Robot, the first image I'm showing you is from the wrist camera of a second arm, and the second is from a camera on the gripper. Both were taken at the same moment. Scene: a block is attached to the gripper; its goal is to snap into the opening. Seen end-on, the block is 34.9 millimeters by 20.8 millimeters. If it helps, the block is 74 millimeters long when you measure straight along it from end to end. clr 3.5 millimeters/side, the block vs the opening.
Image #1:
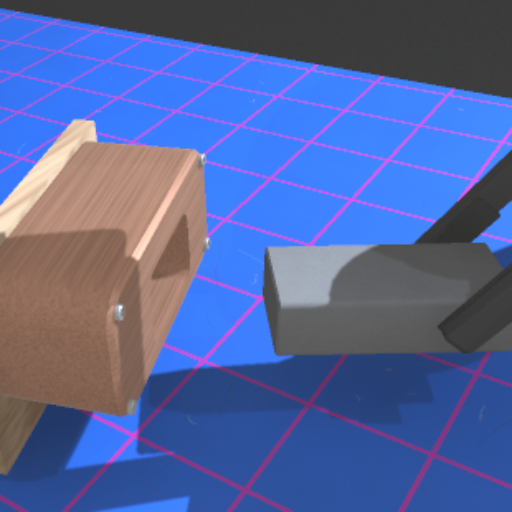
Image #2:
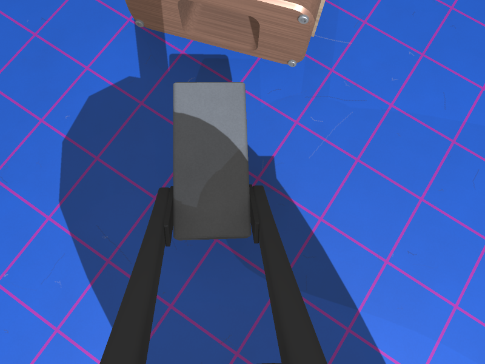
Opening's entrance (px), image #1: [171, 276]
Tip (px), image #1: [269, 299]
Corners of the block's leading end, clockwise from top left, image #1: [265, 247], [278, 304], [275, 355], [262, 294]
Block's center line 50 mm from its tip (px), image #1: [423, 296]
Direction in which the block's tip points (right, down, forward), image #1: [-1.00, 0.02, 0.01]
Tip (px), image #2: [209, 90]
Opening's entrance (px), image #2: [219, 26]
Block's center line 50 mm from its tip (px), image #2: [211, 187]
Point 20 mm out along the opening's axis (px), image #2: [207, 60]
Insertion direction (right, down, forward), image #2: [0.28, -0.93, 0.24]
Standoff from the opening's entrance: 32 mm
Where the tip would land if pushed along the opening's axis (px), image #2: [227, 38]
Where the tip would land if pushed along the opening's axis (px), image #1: [176, 287]

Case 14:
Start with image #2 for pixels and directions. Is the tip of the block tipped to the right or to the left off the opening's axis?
Left

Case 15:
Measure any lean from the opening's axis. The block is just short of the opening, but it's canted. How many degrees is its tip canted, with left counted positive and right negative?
+18°

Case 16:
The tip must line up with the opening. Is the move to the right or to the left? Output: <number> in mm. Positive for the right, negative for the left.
-6

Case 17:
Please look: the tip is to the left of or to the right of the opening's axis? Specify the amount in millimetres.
Right, 6 mm

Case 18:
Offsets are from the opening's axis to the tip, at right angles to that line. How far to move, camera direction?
6 mm toward the camera.

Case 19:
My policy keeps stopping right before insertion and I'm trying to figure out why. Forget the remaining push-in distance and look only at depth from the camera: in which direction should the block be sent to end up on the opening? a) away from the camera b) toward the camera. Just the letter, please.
b

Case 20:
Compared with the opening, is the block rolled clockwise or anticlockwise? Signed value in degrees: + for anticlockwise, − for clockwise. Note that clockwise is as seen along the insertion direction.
-4

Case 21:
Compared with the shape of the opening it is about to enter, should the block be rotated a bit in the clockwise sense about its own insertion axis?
No

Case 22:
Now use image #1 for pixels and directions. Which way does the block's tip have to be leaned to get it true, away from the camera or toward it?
Away
